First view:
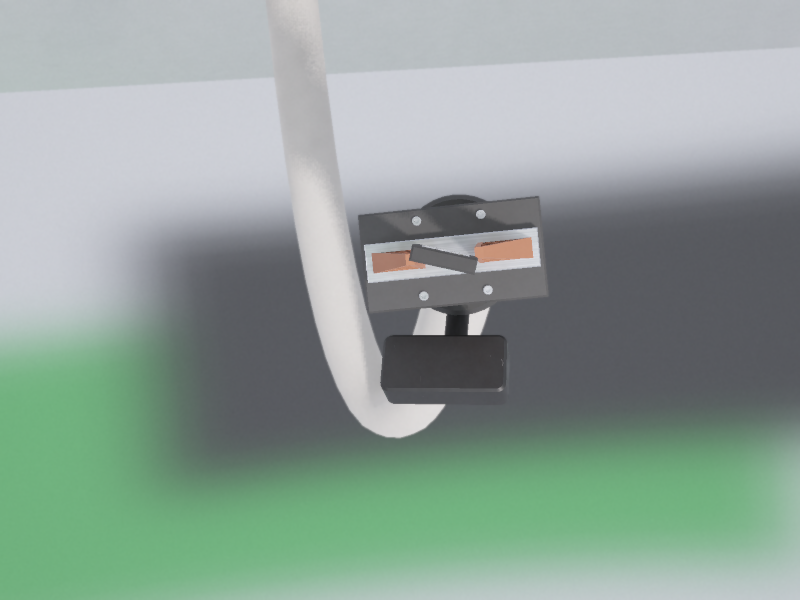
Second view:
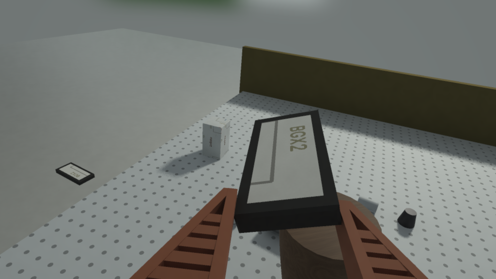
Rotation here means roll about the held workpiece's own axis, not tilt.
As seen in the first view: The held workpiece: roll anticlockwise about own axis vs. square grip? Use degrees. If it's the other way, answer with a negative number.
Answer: -18.0
